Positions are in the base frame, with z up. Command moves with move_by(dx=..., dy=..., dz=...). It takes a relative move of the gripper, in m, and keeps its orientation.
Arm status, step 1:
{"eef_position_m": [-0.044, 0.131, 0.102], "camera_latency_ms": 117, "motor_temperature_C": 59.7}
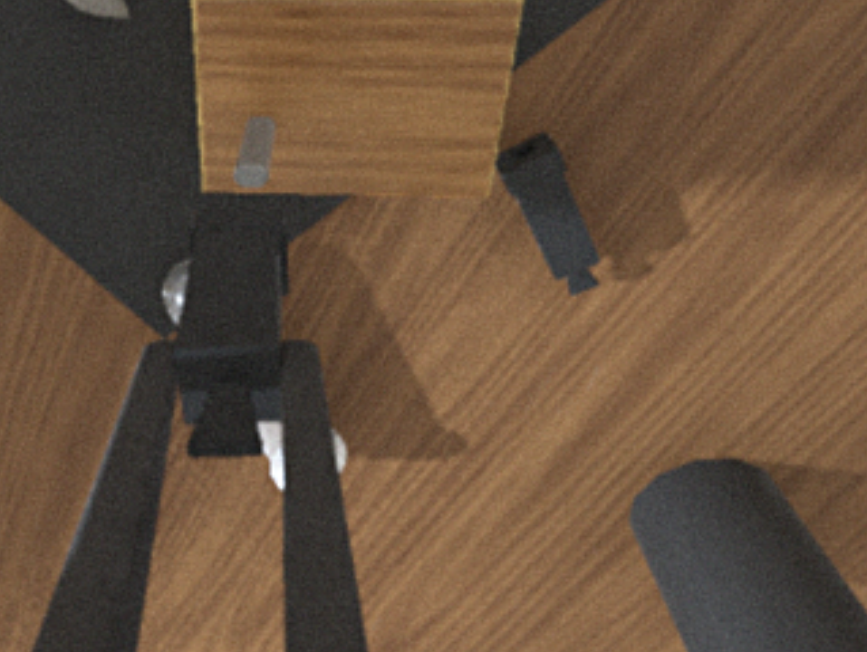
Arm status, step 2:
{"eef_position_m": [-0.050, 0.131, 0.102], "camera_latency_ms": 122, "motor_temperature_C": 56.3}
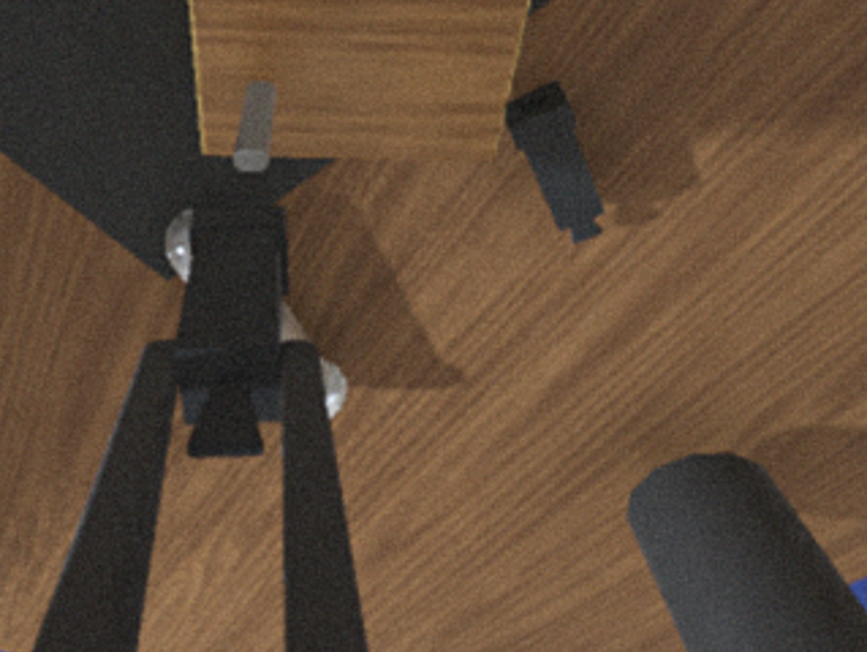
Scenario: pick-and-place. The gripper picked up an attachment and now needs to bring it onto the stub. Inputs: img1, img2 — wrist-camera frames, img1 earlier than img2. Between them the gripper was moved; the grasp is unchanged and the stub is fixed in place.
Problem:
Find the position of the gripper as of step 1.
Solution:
[-0.044, 0.131, 0.102]
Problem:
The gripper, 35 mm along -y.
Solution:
move_by(dx=0.000, dy=-0.035, dz=0.000)
